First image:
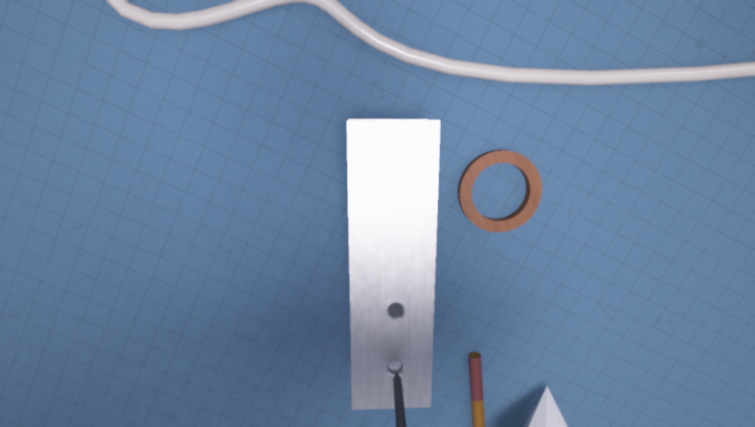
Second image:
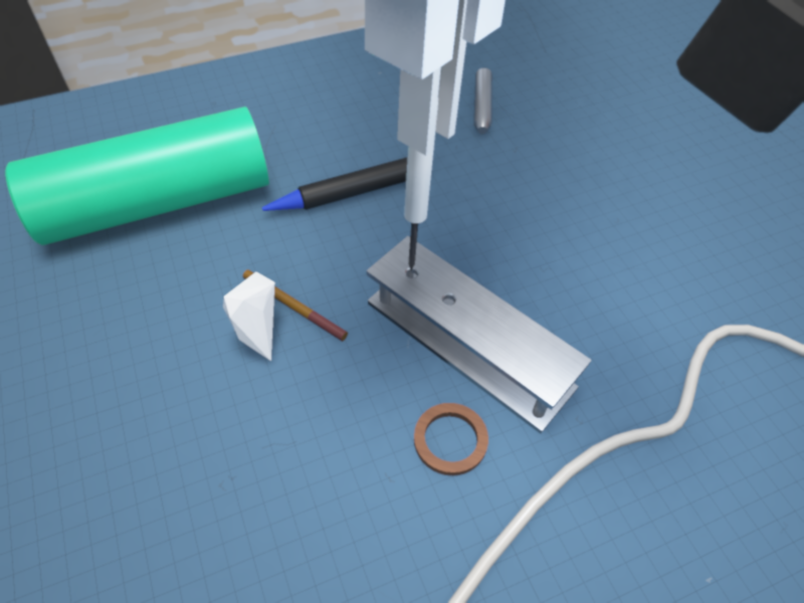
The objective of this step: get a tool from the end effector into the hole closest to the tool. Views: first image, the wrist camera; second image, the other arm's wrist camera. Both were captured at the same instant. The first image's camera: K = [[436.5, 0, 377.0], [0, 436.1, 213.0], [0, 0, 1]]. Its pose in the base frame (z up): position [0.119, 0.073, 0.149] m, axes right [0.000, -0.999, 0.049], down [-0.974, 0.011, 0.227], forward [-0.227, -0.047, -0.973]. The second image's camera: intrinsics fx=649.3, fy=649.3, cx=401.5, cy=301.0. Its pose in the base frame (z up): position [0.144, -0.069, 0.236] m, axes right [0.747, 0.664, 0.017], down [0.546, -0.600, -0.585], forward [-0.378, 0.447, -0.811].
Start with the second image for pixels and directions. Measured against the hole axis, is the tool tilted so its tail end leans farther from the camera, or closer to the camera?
Farther

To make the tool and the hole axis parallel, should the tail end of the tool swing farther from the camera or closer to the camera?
Closer
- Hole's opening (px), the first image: [395, 368]
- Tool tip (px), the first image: [396, 372]
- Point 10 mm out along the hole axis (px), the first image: [398, 387]
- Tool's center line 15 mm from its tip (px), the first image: [399, 403]
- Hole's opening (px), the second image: [411, 272]
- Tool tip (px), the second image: [411, 270]
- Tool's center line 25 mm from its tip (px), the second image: [414, 227]
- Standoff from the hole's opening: 1.6 mm
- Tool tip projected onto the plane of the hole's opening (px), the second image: [410, 272]
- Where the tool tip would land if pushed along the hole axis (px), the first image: [396, 369]
